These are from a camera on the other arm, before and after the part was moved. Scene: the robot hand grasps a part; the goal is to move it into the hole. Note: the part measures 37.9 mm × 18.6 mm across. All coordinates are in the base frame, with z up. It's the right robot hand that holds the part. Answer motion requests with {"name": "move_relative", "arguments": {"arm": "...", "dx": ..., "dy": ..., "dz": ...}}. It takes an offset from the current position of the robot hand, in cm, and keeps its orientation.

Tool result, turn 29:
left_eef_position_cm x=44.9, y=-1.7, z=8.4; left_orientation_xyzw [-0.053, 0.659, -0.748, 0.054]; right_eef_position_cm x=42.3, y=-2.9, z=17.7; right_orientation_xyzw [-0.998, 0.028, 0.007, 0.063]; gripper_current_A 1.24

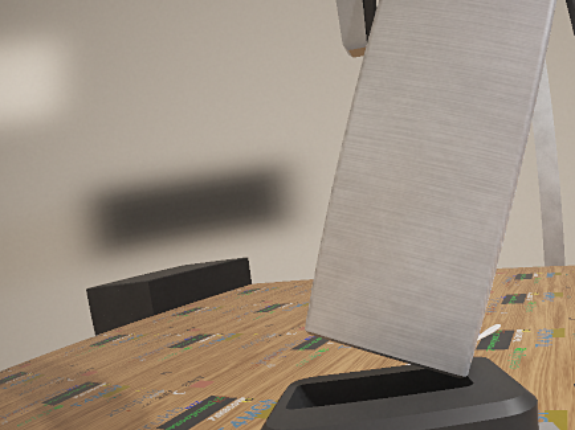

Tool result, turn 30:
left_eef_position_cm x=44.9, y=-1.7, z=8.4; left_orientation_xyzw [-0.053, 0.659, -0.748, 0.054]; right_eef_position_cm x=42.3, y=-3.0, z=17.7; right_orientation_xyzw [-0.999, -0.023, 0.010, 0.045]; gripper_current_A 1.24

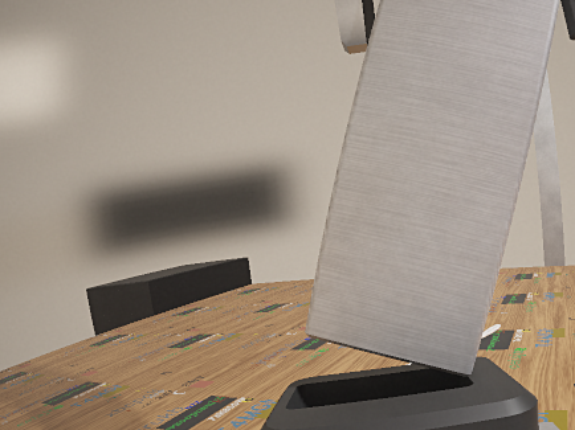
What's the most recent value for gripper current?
1.24 A
